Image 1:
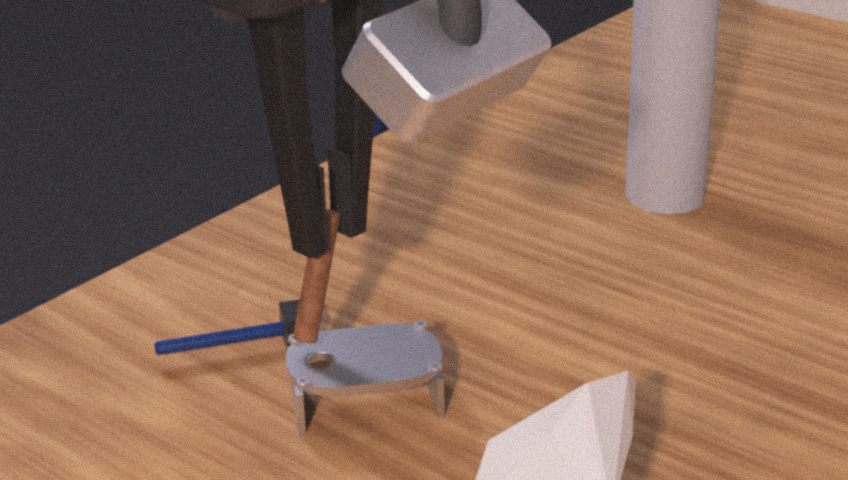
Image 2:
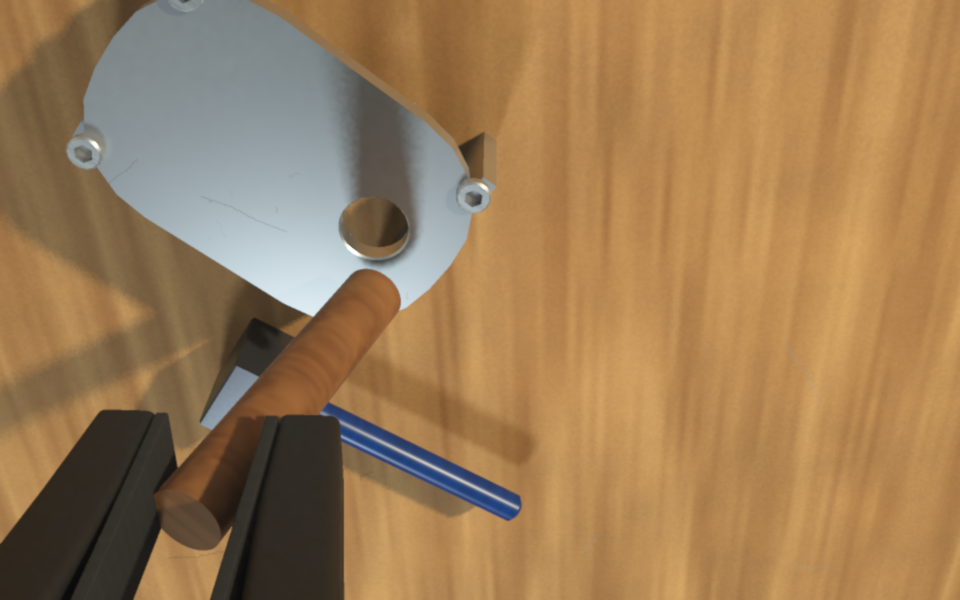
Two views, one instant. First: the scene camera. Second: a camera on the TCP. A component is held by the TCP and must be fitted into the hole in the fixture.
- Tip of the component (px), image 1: (305, 339)
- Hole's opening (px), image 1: (321, 360)
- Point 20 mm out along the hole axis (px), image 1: (319, 321)
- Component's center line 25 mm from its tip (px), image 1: (314, 285)
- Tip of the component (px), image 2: (373, 294)
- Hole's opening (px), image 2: (374, 228)
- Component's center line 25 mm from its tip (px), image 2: (305, 376)
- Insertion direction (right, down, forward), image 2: [0.01, -0.53, 0.85]
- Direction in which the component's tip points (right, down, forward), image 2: [0.35, -0.52, 0.78]
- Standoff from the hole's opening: 6.8 mm
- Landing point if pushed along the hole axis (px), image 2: (377, 275)
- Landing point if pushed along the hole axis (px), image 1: (305, 352)
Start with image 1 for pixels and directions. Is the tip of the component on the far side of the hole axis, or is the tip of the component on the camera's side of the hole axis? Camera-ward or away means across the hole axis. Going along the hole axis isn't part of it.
Far side
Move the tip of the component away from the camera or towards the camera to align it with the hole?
Towards
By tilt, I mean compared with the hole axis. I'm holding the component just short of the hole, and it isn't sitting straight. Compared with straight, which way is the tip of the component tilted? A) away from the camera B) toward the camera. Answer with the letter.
B
